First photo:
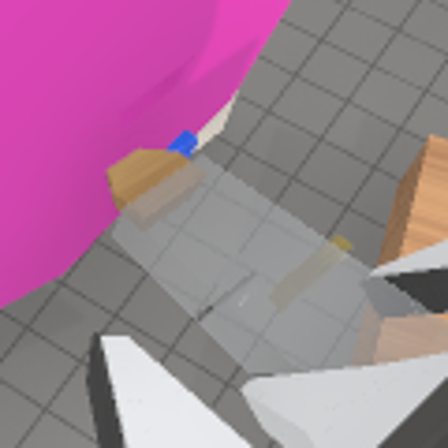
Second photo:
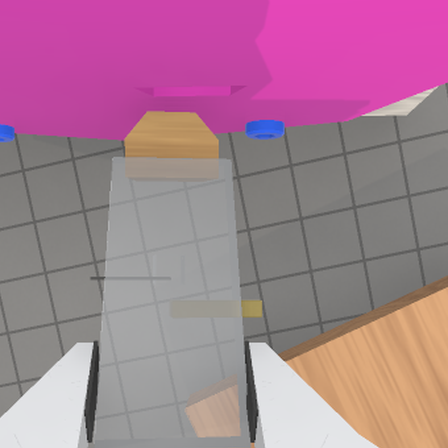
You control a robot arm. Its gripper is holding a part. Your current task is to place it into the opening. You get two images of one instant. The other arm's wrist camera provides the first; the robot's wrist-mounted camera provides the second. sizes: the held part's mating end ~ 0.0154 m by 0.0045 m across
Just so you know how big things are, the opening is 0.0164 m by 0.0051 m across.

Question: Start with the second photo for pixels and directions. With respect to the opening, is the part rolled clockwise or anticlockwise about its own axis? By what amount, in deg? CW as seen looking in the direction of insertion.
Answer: clockwise, 11.2 deg
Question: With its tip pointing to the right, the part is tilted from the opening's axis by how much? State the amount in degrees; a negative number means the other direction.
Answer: -0.3
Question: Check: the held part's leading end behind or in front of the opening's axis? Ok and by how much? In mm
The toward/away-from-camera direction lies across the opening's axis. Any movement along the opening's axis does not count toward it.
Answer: behind, 13.2 mm
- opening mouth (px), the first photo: (152, 96)
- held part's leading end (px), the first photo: (120, 164)
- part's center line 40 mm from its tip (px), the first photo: (323, 331)
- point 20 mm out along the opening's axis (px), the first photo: (256, 178)
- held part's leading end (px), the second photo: (170, 113)
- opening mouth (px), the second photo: (190, 91)
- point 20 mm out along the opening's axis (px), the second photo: (189, 229)
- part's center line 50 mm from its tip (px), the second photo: (170, 411)
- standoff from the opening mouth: 0.2 mm
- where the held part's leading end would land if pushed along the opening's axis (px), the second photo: (170, 112)
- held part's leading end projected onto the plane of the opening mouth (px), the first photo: (119, 163)
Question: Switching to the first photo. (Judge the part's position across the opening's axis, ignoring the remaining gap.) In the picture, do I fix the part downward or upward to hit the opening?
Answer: Fix it upward in the picture.
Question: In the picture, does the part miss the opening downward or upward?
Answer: It misses downward in the picture.
